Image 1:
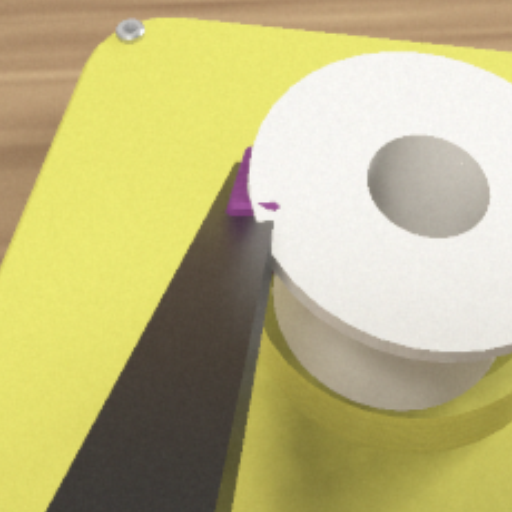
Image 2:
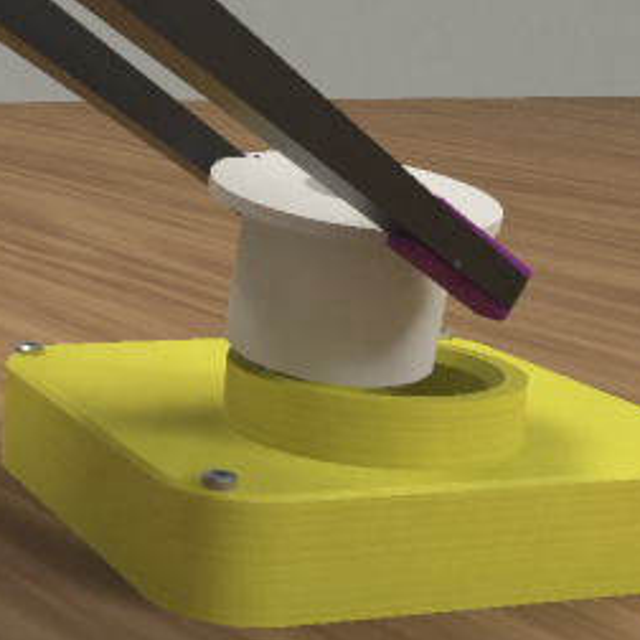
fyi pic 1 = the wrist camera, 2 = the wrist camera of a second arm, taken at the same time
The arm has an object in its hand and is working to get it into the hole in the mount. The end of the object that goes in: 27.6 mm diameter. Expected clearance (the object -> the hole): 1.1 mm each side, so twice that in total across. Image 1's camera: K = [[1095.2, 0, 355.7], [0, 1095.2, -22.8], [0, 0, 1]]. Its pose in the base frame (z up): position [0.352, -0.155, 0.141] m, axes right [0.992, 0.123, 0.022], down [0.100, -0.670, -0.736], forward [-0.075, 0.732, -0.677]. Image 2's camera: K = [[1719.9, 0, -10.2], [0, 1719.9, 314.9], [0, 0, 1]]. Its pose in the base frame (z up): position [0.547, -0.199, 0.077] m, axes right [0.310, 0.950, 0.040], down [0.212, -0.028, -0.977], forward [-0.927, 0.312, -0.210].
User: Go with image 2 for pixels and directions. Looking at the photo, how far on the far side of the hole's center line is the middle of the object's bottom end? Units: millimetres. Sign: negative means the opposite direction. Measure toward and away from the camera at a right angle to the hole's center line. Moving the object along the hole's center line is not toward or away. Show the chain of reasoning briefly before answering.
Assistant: Image 2: bottom at (327, 347), hole at (375, 364)
Image 1: bottom at (390, 295), hole at (410, 262)
Let g be the gap along the axis, d the offset away from image 2's camera, and s the offset to the right in image 2
s ≈ -6.3 mm
In image 2 it looks 1.7 mm out along the axis: 0.97 g + 0.22 d = 1.7
In image 1 it looks -2.0 mm across the axis (right is positive): -0.86 d + 0.51 s = -2.0
Solving: g = 2.1 mm, d = -1.4 mm
Answer: -1.4
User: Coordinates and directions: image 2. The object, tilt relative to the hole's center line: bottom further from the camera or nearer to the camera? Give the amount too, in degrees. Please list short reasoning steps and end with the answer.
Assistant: If it were straight, the object would be seen about 78° from end-on
It's seen about 71° from end-on
Its top leans 78 - 71 = 7° nearer to the camera, so its bottom points further from the camera
Answer: Further, 7°
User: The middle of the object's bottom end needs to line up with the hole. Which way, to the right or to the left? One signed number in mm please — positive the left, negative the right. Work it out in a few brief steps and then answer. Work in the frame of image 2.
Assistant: Bottom at (327, 347), hole at (375, 364)
Gap along the axis ≈ 2.1 mm
Pushed straight in, it lands at (326, 362)
Its miss has a component of 48.5 px to the left
Scale that way ≈ 7.68 px/mm
Offset = 48.5 / 7.68 = 6.3 mm
Answer: -6.3
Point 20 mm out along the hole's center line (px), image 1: (420, 160)
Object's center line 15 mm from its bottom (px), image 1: (415, 222)
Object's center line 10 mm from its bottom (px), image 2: (340, 276)
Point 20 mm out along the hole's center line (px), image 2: (388, 215)
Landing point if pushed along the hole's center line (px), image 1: (389, 305)
